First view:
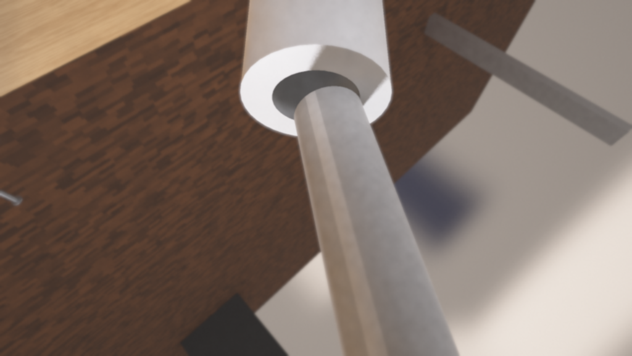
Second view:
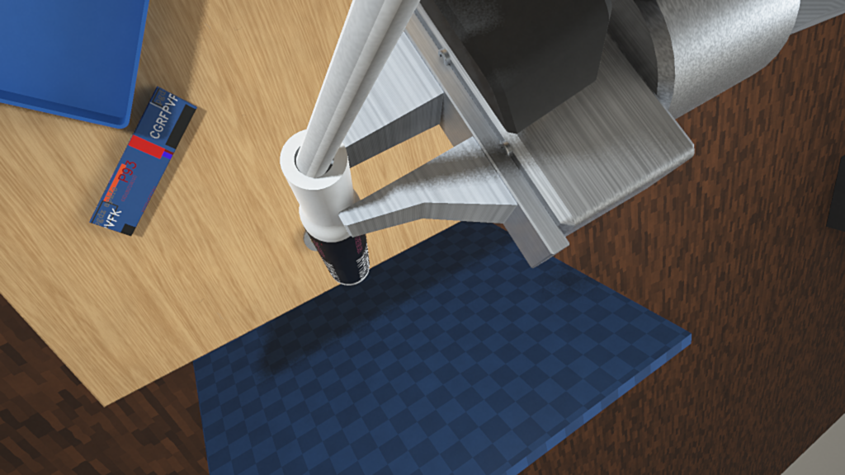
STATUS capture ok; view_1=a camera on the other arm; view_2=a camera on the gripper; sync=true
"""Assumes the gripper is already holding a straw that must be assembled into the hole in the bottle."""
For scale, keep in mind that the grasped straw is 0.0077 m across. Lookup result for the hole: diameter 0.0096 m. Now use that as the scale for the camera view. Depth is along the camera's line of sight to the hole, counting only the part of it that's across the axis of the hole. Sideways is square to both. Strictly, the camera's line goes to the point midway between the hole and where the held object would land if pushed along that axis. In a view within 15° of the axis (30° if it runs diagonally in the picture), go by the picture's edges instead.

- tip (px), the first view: (328, 114)
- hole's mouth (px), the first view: (315, 99)
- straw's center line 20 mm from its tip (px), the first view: (380, 290)
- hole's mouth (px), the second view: (314, 158)
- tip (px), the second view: (312, 162)
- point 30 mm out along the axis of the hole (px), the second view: (291, 89)
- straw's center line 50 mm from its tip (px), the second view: (368, 39)
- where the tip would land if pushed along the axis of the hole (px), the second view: (313, 164)
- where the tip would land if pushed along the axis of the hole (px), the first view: (328, 105)
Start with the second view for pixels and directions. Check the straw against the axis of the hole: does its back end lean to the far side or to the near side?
near side
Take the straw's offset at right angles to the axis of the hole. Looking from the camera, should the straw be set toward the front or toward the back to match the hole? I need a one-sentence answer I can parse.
It should be set toward the back.
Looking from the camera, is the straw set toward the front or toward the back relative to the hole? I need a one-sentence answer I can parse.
It is set toward the front.
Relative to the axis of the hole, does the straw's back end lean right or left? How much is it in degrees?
right, 16°
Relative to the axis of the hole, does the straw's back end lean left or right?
right
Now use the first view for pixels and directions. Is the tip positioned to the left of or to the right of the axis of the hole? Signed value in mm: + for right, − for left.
1.3
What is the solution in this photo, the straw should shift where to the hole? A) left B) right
A
